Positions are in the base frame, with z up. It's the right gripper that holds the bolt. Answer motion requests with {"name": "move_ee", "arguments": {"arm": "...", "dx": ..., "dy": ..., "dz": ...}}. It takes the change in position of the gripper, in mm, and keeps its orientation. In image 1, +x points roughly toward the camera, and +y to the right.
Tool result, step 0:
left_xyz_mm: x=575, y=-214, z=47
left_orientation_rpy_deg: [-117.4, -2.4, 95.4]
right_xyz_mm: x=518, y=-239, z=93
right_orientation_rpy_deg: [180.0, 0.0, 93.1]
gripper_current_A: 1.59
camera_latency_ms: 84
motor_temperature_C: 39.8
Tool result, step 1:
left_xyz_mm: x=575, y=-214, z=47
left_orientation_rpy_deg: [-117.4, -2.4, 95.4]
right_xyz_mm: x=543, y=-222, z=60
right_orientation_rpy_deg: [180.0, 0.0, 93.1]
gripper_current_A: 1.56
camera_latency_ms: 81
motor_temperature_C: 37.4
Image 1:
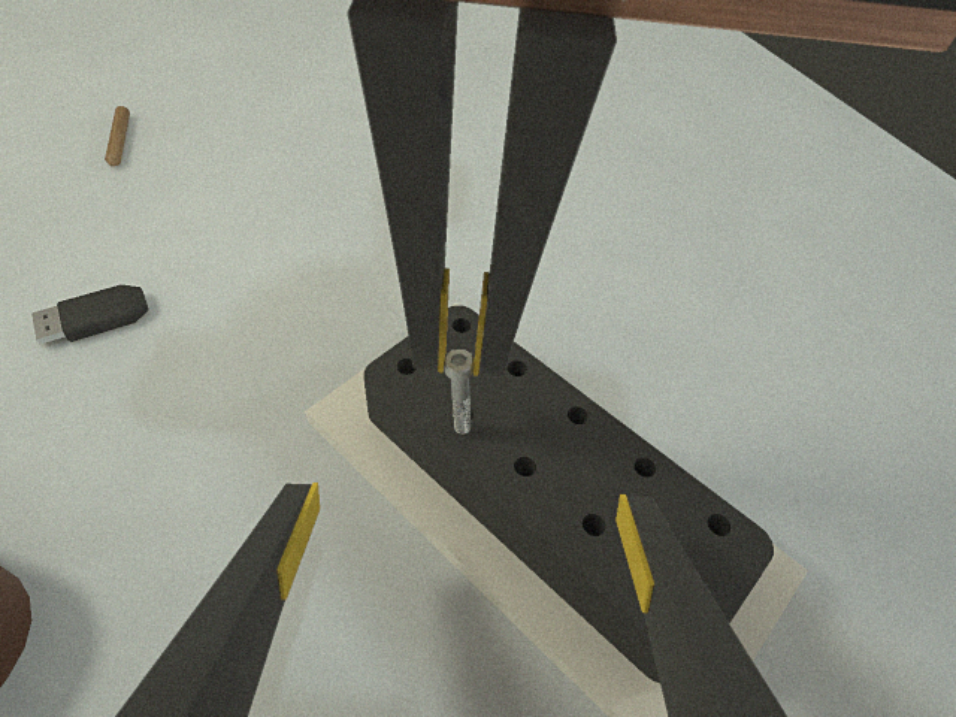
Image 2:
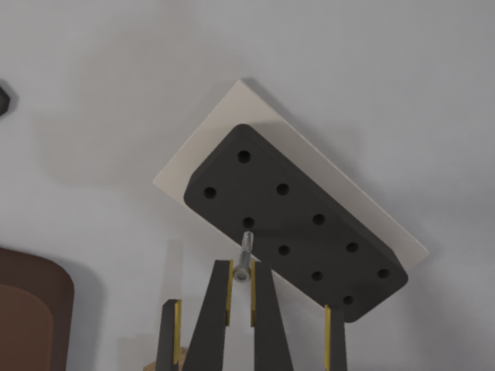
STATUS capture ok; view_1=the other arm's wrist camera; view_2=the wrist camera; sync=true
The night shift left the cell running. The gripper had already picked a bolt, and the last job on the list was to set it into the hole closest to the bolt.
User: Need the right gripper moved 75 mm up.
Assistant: {"name": "move_ee", "arguments": {"arm": "right", "dx": 0, "dy": 0, "dz": 75}}
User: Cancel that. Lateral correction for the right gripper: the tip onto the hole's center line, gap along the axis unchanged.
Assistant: {"name": "move_ee", "arguments": {"arm": "right", "dx": -6, "dy": -1, "dz": 0}}
